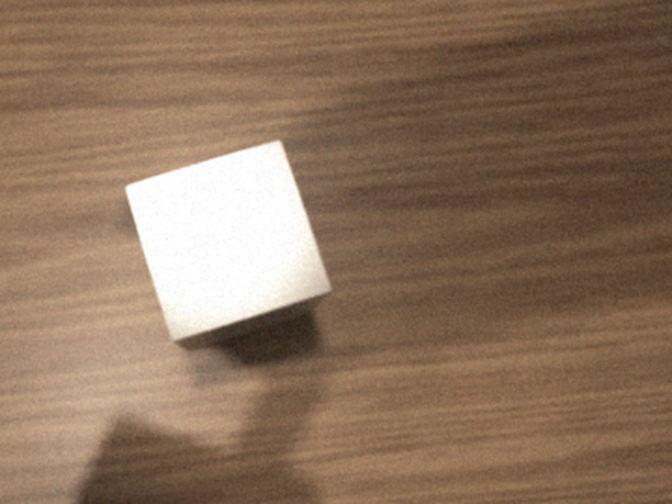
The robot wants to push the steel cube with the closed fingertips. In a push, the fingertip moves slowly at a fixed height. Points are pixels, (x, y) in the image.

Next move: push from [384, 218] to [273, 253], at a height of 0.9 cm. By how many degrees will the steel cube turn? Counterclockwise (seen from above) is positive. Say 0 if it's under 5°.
0
